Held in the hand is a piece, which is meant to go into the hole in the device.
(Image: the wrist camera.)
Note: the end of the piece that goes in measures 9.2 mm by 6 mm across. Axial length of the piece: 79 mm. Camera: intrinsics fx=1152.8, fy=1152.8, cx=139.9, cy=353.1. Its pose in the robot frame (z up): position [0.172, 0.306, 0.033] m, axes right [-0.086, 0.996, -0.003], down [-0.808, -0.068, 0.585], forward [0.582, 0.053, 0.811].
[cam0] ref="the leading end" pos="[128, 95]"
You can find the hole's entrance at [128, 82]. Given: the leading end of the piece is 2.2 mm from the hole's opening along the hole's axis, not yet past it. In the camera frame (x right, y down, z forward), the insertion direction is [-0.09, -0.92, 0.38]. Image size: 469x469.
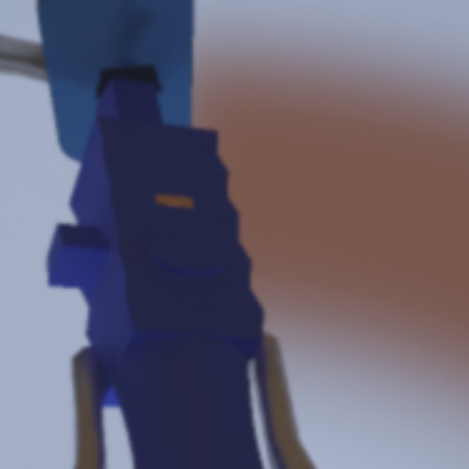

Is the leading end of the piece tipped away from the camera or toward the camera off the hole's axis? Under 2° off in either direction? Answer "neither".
away

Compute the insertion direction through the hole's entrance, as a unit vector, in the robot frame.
[0.97, -0.01, -0.23]

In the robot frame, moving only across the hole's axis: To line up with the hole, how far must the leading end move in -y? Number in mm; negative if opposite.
-0.2

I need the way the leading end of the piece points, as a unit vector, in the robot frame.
[1.00, -0.04, 0.03]

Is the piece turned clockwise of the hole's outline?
Yes.
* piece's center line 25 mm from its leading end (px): [149, 211]
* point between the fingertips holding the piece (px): [174, 350]
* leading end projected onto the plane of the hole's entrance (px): [126, 83]
